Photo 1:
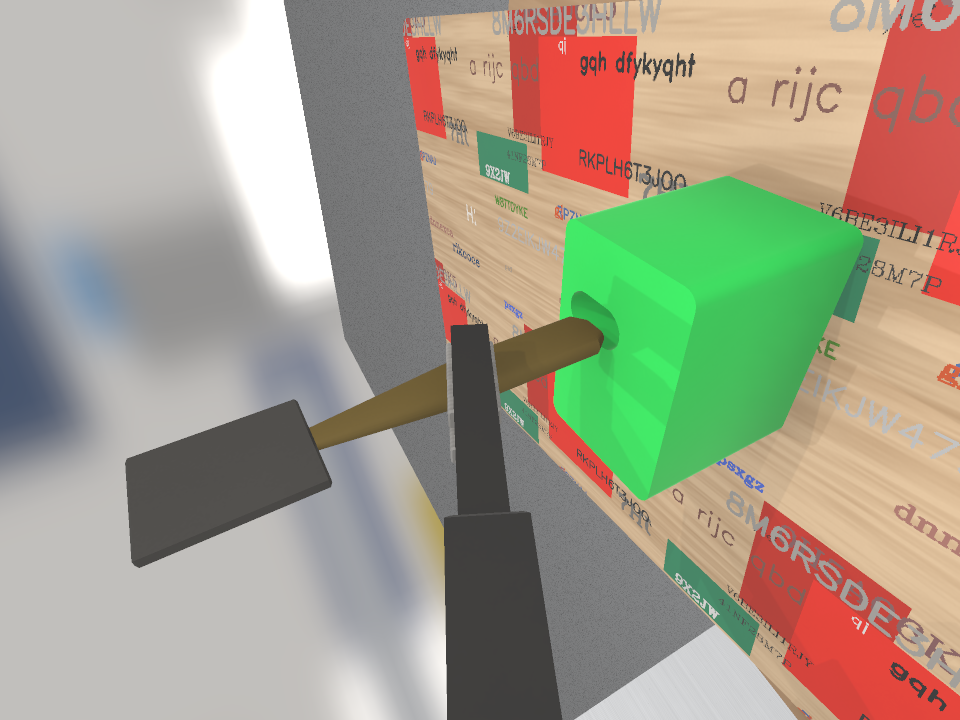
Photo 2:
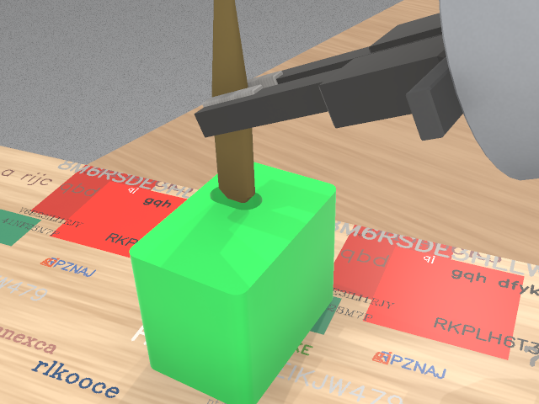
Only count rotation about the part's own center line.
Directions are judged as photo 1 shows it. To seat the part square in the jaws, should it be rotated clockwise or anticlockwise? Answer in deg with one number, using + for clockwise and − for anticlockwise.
2
